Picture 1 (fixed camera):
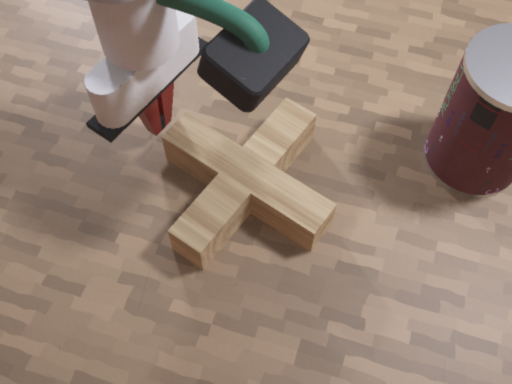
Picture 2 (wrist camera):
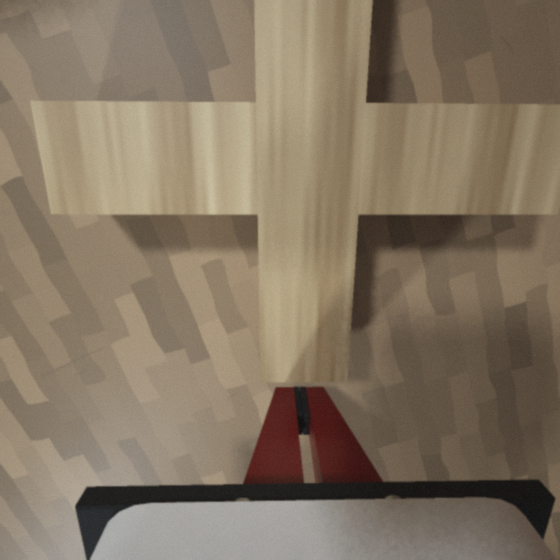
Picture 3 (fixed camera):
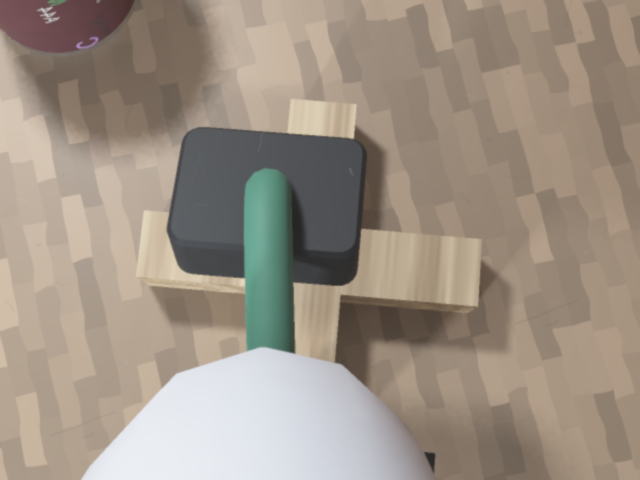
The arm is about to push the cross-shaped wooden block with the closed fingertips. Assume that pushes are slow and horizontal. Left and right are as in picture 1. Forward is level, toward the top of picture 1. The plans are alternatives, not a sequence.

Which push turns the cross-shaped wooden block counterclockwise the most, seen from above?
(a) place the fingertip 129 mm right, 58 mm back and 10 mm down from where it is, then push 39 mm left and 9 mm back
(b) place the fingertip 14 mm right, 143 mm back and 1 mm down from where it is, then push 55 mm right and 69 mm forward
(b)

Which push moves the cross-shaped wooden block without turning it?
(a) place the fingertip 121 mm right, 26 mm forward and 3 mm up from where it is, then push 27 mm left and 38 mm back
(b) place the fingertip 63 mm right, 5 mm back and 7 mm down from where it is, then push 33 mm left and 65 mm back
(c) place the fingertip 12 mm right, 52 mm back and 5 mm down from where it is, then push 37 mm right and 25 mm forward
(a)

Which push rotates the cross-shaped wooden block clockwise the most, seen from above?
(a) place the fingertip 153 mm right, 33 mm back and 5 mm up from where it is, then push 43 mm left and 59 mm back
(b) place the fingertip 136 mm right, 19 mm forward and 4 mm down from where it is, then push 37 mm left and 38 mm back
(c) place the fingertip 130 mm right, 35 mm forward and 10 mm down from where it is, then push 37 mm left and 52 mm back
(a)

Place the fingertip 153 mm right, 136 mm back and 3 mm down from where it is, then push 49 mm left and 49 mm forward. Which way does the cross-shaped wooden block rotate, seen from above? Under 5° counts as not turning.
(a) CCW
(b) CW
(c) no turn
c

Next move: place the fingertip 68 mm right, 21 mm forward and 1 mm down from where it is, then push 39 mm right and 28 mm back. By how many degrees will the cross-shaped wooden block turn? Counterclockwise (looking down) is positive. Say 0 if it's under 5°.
-17

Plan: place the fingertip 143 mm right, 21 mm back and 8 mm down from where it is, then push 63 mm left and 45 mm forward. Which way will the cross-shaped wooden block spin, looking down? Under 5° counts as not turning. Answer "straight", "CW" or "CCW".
CCW

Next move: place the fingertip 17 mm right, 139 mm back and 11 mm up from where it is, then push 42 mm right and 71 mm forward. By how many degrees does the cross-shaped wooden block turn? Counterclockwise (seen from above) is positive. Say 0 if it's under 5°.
0

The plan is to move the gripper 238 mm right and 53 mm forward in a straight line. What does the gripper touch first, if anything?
The cross-shaped wooden block

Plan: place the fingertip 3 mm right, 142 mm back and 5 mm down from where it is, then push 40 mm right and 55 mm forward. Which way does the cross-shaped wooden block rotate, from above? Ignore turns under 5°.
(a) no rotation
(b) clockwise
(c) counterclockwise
a

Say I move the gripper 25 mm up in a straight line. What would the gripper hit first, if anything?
Nothing

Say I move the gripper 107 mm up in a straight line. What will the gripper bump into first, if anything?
Nothing

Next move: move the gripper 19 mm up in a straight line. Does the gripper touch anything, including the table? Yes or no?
No
